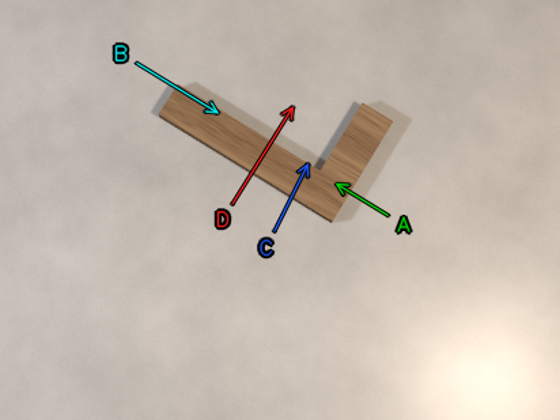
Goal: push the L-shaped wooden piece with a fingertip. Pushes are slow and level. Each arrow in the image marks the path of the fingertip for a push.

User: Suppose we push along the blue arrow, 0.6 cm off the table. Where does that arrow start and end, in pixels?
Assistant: From (274, 231) to (307, 164)

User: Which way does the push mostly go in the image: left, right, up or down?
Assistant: up

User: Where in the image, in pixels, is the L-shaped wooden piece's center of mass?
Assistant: (283, 151)

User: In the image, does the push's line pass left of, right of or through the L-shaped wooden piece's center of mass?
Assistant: Right of it

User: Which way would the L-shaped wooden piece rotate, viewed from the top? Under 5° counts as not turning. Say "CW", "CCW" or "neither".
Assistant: CCW
